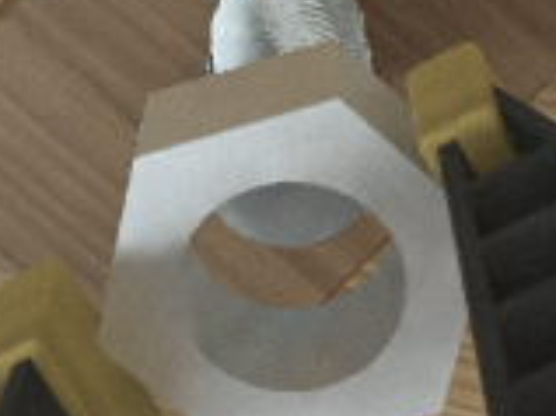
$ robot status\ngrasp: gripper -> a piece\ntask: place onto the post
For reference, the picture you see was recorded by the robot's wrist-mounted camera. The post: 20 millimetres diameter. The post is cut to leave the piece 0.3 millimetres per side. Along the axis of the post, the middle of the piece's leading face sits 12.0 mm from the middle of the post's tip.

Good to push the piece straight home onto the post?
Yes. It's lined up and straight, so push it straight on.
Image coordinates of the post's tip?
(290, 166)
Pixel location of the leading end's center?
(290, 213)
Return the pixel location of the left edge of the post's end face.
(203, 167)
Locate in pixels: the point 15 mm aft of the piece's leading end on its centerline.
(291, 279)
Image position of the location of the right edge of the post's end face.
(378, 166)
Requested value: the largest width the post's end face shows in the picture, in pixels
175 px
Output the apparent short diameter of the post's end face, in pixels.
161 px
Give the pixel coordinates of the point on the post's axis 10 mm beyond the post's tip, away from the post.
(290, 204)
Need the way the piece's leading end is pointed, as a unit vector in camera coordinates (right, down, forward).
[0.00, -0.32, 0.95]
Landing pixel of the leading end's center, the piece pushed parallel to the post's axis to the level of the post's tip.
(290, 167)
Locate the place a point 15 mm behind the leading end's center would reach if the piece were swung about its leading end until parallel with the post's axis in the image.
(291, 279)
